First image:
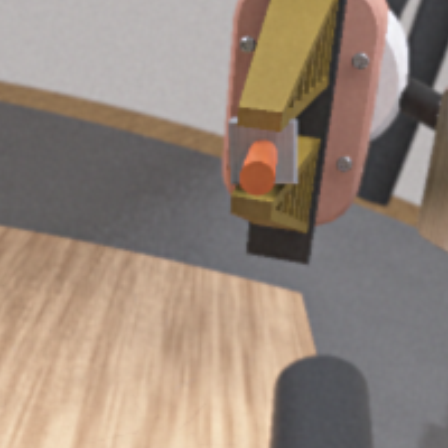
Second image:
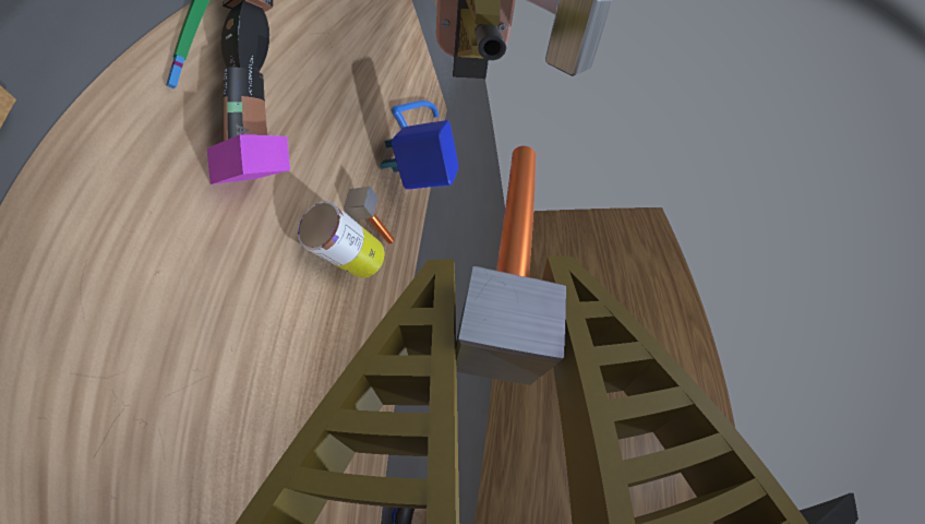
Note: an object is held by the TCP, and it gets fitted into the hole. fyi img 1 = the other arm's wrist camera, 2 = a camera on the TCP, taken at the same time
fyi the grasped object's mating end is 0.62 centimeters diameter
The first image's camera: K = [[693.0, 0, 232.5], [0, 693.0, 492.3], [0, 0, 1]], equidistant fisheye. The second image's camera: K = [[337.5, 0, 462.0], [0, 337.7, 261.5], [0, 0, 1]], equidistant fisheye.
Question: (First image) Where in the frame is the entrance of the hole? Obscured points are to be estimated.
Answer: (320, 391)
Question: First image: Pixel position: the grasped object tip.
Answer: (257, 178)
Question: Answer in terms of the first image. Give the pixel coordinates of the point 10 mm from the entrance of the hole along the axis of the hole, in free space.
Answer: (320, 341)
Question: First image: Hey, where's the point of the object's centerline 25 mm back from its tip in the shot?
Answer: (261, 161)
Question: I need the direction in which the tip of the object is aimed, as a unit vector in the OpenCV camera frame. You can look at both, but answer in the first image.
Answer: [-0.07, 0.57, -0.82]
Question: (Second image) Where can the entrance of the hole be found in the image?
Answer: (492, 48)
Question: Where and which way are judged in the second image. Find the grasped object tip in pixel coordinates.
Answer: (524, 155)
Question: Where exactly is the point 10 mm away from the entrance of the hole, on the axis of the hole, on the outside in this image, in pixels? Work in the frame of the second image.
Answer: (495, 56)
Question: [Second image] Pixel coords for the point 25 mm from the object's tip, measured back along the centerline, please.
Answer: (517, 226)
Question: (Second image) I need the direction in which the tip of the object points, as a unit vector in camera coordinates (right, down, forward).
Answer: [0.18, -0.81, 0.56]
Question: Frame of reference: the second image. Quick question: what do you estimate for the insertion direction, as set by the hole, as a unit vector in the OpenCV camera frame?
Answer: [-0.03, -0.81, 0.59]
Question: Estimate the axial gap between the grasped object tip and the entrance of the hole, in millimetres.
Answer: 54.9
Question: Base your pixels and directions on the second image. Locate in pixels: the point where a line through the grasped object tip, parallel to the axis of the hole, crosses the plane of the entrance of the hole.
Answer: (499, 74)
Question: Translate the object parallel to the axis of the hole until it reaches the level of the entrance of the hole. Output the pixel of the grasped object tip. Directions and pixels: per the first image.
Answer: (224, 356)
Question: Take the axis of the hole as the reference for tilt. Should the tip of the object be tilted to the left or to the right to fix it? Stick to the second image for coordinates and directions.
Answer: The tip should be tilted to the left.
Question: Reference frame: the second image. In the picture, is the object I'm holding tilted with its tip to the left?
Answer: No
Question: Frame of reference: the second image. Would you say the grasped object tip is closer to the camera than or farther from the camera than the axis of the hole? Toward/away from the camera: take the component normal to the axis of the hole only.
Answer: Farther
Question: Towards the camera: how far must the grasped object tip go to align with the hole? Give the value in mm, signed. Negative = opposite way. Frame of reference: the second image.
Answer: 11.4
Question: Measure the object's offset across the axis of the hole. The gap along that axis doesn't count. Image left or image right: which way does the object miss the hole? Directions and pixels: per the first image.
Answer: Image left
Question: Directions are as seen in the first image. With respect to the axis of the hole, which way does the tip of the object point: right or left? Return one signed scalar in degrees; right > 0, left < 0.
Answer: 1
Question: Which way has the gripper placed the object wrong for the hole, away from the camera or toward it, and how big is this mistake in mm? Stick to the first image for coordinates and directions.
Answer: Toward the camera, 3.7 mm.
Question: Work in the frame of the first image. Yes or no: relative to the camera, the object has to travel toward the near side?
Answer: No
